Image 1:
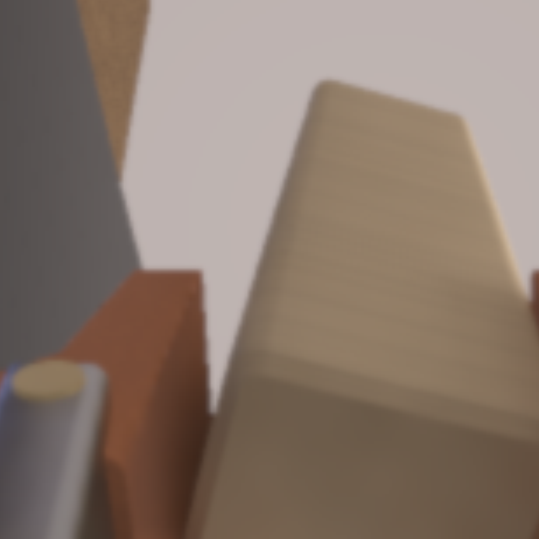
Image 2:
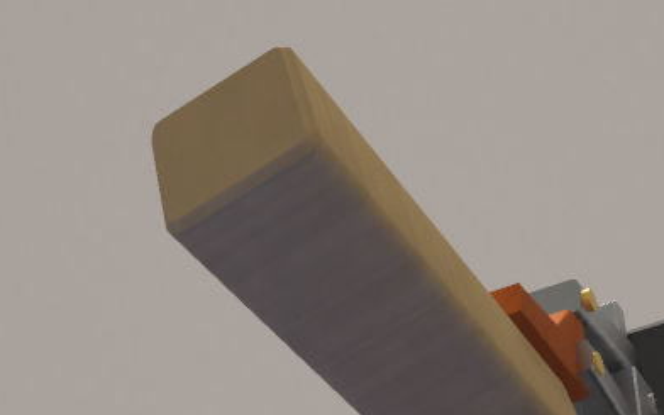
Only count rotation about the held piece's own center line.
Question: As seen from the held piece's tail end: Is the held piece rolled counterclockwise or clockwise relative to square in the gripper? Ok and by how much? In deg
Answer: clockwise, 15.8 deg
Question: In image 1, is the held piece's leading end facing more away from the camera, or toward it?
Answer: away
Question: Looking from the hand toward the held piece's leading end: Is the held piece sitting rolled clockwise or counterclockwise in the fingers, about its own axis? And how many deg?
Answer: clockwise, 15.8 deg
